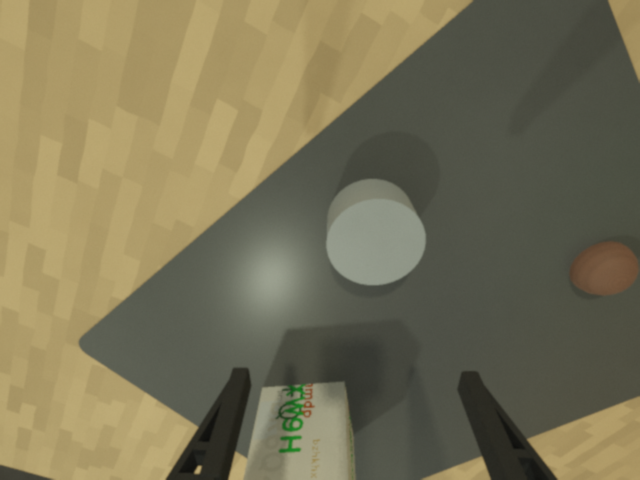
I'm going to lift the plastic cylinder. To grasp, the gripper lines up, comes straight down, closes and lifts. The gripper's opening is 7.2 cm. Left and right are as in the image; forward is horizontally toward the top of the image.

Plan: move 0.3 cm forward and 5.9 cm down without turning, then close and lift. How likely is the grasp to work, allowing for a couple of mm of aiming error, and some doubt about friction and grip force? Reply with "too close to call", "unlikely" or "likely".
unlikely

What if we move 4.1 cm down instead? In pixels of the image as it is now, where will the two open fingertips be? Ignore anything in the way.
(269, 302) and (429, 303)

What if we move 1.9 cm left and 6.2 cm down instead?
(240, 275) and (381, 276)

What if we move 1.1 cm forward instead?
(247, 353) and (465, 356)

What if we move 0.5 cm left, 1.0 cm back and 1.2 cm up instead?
(231, 427) and (450, 432)

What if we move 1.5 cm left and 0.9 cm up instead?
(199, 398) and (421, 402)

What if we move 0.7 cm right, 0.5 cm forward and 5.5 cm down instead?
(287, 275) and (438, 276)

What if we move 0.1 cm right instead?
(254, 376) and (462, 380)

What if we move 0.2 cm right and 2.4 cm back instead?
(260, 420) and (450, 424)
